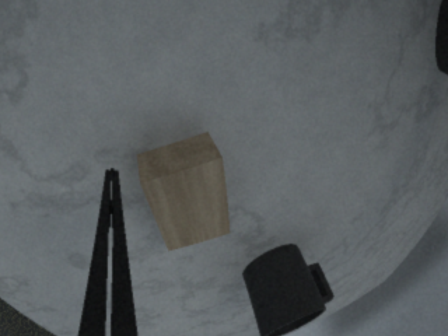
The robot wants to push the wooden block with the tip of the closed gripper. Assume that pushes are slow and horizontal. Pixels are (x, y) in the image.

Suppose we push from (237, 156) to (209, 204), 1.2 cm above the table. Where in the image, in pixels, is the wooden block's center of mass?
(188, 197)

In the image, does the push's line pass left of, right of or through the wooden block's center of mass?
Right of it

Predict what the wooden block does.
It slides, and turns clockwise by about 20° (seen from above).
